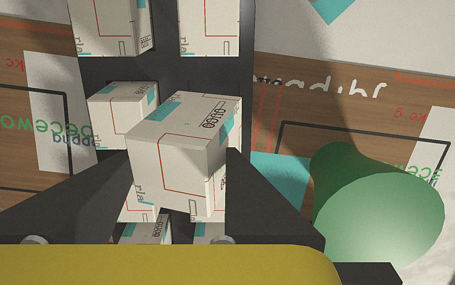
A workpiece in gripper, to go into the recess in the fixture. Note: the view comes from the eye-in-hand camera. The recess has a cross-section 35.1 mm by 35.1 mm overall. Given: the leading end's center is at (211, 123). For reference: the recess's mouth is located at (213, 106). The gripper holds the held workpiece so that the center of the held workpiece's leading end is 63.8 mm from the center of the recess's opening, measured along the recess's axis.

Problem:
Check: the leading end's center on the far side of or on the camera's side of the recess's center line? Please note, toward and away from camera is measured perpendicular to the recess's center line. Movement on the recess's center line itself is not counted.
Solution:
camera's side
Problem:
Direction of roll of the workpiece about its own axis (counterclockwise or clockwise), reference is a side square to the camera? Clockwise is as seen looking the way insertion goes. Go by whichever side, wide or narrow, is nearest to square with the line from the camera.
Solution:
counterclockwise
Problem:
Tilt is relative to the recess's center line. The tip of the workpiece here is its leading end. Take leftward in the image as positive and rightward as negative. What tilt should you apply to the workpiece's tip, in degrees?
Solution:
16°
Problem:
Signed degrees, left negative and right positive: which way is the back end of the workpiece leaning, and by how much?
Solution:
-16°
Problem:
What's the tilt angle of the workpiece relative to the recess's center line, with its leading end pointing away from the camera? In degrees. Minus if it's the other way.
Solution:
-9
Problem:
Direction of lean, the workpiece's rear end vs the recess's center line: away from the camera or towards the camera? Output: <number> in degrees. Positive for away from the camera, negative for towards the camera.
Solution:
9
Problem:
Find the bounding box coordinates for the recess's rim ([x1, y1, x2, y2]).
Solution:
[186, 80, 239, 130]
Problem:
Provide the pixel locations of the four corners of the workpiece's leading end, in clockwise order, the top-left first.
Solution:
(181, 92), (240, 98), (239, 152), (186, 144)
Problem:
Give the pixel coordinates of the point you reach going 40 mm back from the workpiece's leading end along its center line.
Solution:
(174, 170)
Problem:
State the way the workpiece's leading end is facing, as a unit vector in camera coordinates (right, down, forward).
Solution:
[0.30, -0.49, 0.82]
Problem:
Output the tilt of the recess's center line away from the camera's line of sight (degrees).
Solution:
18°
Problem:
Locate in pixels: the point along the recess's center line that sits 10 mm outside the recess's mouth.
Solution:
(213, 110)
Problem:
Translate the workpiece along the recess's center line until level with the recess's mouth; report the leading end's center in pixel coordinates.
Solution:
(215, 89)
